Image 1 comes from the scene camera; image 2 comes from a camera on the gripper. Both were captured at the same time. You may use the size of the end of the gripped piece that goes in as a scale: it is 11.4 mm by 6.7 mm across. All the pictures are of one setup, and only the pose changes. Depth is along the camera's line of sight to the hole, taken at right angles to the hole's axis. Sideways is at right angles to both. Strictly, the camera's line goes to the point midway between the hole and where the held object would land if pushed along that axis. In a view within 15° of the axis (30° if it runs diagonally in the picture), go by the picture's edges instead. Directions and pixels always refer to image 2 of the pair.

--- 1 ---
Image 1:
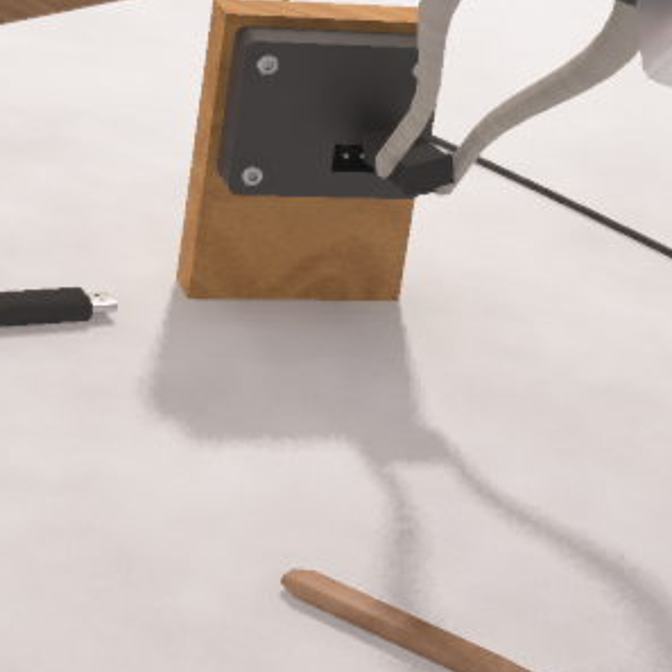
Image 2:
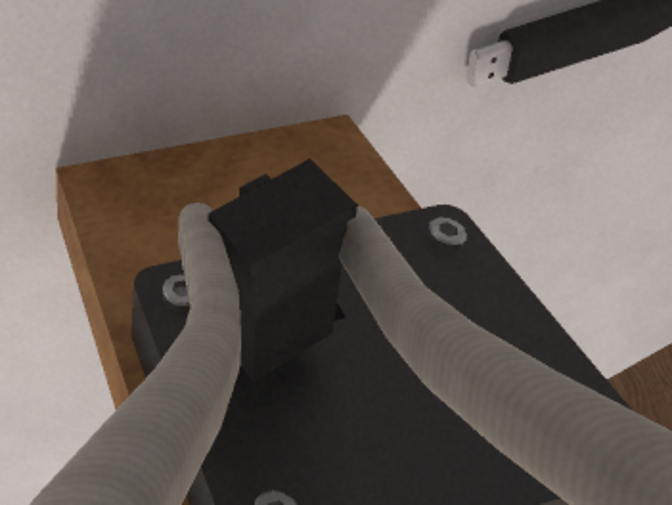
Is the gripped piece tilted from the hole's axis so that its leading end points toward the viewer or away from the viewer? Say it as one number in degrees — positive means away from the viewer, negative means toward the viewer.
+7
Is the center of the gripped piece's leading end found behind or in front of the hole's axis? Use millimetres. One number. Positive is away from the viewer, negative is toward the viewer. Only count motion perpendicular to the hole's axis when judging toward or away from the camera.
-7.6
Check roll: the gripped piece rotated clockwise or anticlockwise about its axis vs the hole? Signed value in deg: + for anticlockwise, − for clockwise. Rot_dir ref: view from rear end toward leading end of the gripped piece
+13
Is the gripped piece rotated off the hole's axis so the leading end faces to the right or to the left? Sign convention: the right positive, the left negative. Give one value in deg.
+5
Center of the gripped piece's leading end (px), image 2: (275, 336)
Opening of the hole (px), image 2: (290, 304)
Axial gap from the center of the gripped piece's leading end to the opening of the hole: 3.1 mm

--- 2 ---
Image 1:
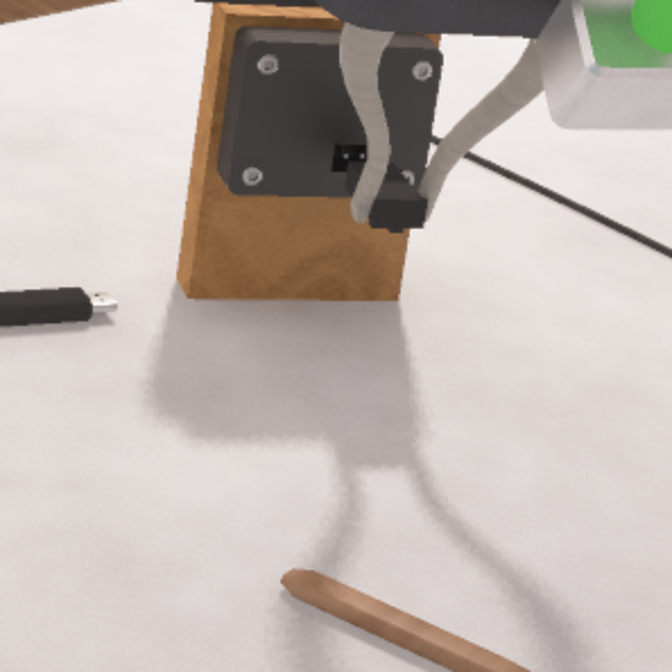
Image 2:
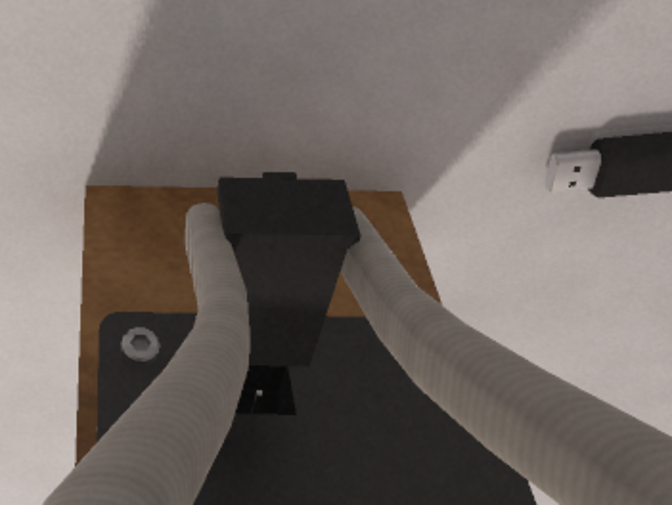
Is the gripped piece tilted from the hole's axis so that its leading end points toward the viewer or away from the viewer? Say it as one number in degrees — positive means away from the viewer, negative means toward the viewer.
0
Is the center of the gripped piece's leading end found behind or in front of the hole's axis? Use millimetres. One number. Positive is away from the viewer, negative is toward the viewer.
0.0
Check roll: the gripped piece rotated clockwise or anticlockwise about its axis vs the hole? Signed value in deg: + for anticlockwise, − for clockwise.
0
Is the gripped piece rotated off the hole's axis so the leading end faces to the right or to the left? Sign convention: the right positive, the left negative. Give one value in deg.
0
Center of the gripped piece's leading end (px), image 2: (255, 340)
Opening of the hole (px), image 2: (244, 386)
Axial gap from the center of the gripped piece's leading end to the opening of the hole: 10.5 mm
